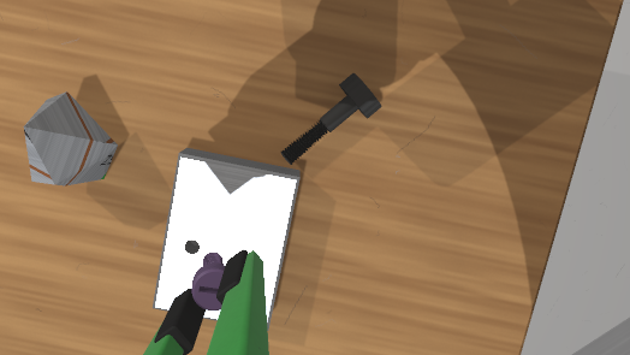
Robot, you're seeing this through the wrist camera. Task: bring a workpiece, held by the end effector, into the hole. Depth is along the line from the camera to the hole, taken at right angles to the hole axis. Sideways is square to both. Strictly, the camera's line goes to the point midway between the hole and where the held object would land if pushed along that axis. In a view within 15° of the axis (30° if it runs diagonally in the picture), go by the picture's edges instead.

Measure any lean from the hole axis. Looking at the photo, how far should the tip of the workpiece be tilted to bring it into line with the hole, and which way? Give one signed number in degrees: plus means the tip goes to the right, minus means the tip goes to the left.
8°

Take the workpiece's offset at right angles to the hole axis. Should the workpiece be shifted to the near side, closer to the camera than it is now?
No

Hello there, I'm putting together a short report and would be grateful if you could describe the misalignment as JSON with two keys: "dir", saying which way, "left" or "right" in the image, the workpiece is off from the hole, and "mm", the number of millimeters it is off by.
{"dir": "right", "mm": 8.7}
